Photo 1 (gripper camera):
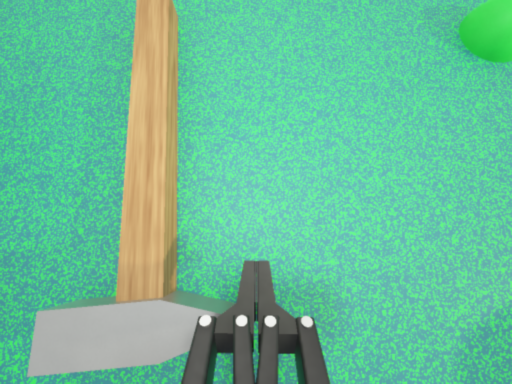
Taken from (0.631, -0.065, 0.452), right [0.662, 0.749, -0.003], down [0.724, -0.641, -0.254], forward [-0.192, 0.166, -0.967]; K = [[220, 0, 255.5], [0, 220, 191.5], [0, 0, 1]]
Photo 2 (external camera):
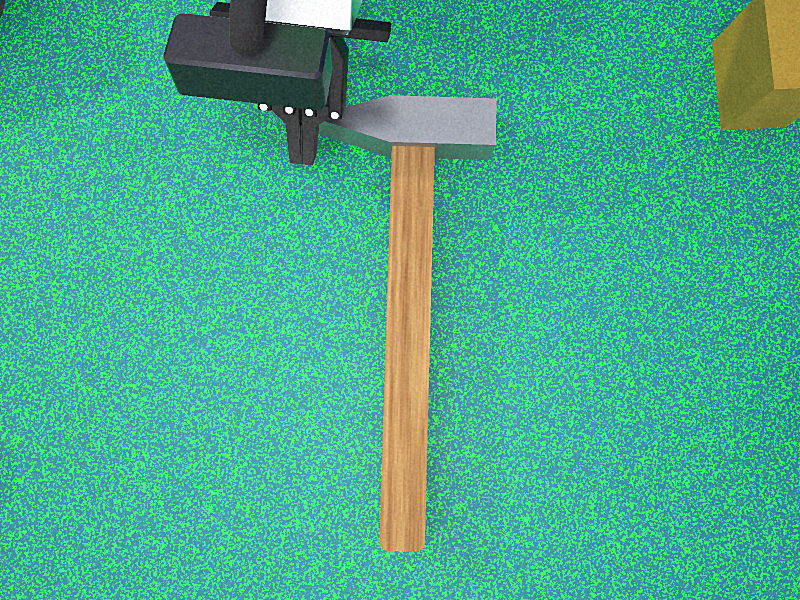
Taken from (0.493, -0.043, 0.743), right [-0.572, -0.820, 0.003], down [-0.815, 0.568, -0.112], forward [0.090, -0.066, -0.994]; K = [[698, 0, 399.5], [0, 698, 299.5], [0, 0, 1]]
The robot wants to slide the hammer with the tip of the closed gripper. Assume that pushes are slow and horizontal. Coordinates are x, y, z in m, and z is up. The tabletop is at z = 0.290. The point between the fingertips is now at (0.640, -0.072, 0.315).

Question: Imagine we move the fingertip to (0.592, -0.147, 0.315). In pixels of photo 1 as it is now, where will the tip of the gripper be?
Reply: (102, 295)

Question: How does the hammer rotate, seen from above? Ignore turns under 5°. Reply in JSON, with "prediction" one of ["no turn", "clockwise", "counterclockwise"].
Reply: {"prediction": "no turn"}
